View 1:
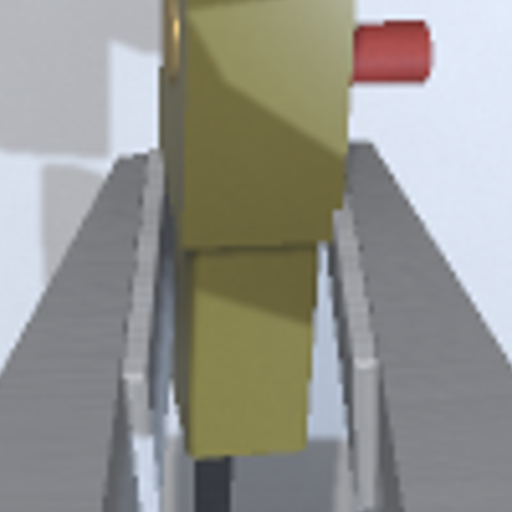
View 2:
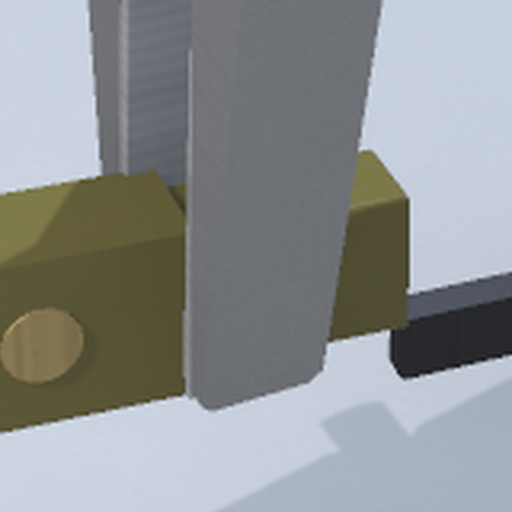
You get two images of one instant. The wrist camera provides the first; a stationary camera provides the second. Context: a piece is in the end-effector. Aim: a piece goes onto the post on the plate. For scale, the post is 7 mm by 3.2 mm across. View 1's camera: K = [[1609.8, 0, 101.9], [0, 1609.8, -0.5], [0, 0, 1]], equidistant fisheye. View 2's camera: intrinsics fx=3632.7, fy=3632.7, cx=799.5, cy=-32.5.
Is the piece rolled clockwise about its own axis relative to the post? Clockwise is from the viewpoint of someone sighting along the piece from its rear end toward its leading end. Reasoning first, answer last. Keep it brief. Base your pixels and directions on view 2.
Across its leading end, its midline runs from (390, 302) to (391, 171)
Matched to the post, that would run from (386, 296) to (395, 177)
So it's rolled about 8° counterclockwise
Answer: no
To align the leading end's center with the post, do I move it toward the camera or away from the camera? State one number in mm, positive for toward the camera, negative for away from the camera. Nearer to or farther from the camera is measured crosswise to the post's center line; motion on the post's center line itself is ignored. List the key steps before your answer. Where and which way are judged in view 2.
View 2: leading end at (390, 237), post at (394, 340)
View 1: leading end at (235, 412), post at (218, 351)
Let g be the gap along the axis, d the offset away from view 2's camera, and s the offset downward in view 2
s ≈ -8.8 mm
In view 2 it looks -1.5 mm out along the axis: 0.96 g + 0.29 d = -1.5
In view 1 it looks 1.6 mm across the axis (right is positive): 0.73 d - 0.68 s = 1.6
Solving: g = 0.3 mm, d = -6.0 mm
Answer: -6.0
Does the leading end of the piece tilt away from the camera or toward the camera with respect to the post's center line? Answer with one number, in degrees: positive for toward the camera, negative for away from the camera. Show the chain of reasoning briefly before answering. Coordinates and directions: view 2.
If it were straight, the piece would be seen about 73° from end-on
It's seen about 72° from end-on
Its rear end leans 73 - 72 = 1° toward the camera, so its leading end points away from the camera
Answer: -1
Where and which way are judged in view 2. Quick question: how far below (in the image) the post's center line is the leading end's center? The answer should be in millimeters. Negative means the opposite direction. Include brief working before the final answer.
Leading end at (390, 237), post at (394, 340)
Gap along the axis ≈ 0.3 mm
Pushed straight on, it lands at (393, 236)
Its miss has a component of 101.0 px up in the image
Scale that way ≈ 11.43 px/mm
Offset = 101.0 / 11.43 = 8.8 mm
Answer: -8.8
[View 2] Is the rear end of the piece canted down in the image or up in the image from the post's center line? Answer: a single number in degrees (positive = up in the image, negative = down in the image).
1
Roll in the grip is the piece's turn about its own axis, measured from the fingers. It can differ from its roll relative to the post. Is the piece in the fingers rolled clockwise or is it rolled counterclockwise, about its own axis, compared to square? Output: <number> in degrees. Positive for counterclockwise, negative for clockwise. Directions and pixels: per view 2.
8
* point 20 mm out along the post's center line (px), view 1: (225, 140)
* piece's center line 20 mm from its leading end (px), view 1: (245, 191)
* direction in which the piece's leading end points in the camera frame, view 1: [0.00, 0.95, 0.31]
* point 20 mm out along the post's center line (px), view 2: (176, 389)
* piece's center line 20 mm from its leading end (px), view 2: (168, 280)
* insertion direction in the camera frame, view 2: [0.89, -0.17, 0.41]
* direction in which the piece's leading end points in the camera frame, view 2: [0.89, -0.15, 0.42]
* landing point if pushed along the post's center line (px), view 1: (234, 415)
